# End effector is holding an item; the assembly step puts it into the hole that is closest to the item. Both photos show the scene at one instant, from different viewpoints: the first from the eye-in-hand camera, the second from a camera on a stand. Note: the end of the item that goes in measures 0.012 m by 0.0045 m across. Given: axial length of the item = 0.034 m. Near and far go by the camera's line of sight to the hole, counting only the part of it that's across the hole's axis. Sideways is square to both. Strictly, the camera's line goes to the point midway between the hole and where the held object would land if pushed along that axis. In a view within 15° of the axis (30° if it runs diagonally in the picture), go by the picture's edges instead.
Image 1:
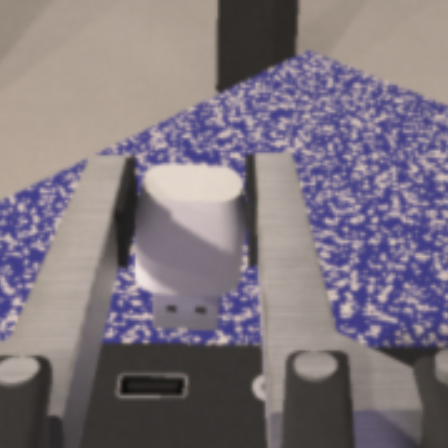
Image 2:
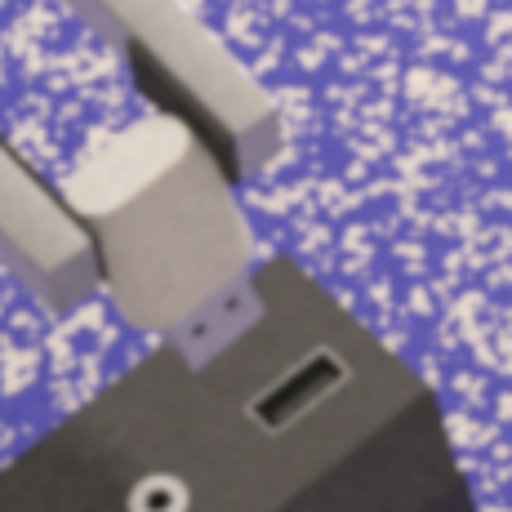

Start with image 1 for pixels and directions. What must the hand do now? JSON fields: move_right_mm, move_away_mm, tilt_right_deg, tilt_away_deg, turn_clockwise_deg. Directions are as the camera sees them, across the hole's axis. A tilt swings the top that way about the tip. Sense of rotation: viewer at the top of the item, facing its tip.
{"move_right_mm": -6.4, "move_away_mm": 2.6, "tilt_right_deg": -2, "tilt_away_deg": 8, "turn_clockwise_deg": 0}
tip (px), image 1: (185, 320)
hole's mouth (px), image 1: (152, 385)
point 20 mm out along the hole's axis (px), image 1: (150, 305)
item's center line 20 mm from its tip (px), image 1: (189, 243)
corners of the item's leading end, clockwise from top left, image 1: (153, 309), (218, 312), (217, 331), (152, 328)
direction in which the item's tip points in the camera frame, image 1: [-0.07, 0.83, 0.55]
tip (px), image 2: (219, 334)
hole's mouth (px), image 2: (298, 390)
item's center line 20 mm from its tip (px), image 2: (166, 237)
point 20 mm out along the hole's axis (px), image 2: (268, 307)
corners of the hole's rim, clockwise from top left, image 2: (248, 408), (323, 349), (348, 373), (273, 432)
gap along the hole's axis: 18.5 mm
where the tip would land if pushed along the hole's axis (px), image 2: (248, 411)
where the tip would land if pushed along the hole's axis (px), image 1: (185, 394)
